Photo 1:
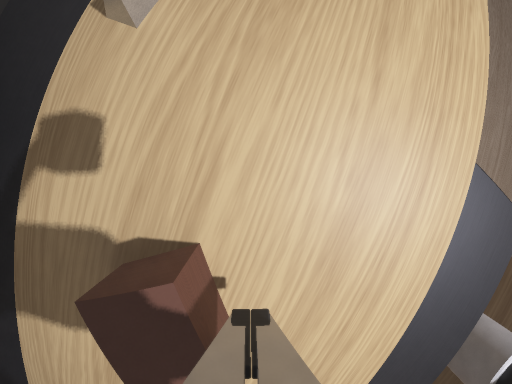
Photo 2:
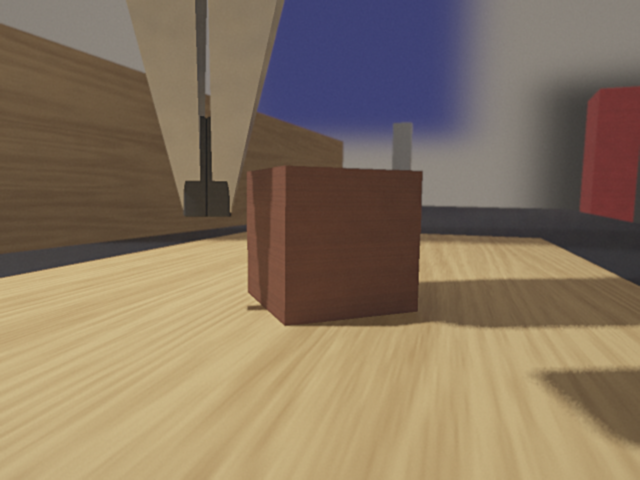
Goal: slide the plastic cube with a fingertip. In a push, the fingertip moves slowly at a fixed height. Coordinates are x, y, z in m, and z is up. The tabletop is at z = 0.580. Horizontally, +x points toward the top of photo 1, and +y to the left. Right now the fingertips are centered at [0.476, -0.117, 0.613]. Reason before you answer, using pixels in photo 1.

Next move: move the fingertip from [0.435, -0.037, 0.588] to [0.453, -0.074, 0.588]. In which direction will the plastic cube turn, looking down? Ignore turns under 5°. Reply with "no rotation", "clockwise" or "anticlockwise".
Center of mass: [162, 316]
Path: [124, 336] to [175, 320]
Looking along the push, its line passes 0.013 m right of the center of mass.
Pushing on the right turns it counterclockwise.
Answer: anticlockwise
